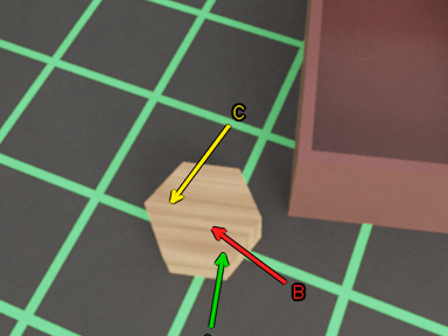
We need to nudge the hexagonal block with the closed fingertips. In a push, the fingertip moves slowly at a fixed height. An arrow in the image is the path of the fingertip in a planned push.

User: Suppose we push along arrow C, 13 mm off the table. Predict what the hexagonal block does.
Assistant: It slides, and turns counterclockwise by about 20° (seen from above).
